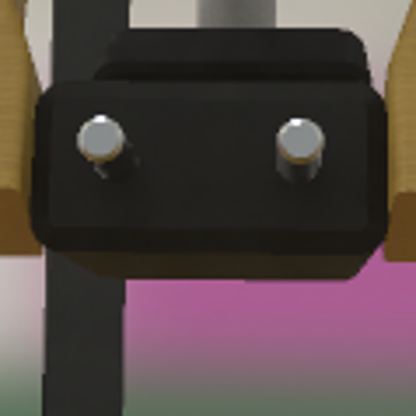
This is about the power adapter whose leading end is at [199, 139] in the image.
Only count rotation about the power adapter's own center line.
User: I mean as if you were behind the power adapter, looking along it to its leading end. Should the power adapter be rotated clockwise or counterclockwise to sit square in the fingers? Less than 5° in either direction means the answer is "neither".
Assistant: neither
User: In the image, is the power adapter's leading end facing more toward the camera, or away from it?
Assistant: Toward
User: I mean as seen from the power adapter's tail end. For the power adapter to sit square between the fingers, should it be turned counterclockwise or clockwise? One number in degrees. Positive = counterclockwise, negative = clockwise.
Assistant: 0
